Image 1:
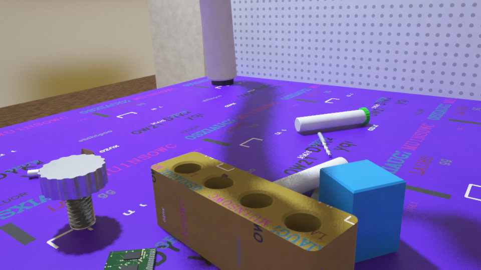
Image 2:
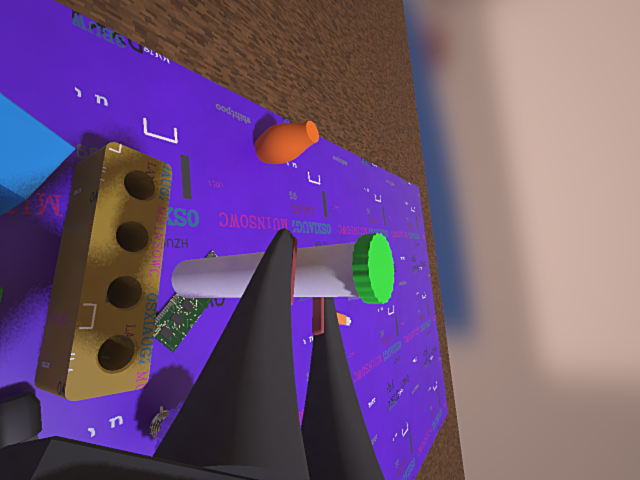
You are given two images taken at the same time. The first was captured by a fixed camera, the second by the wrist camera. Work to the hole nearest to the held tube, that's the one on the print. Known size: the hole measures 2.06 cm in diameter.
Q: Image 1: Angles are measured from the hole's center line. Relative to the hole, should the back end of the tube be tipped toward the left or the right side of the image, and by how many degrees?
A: Toward the right side, 2.8 degrees

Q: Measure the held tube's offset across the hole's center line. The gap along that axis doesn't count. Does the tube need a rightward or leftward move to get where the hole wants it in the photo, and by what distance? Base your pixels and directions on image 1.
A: Leftward, 5.8 mm
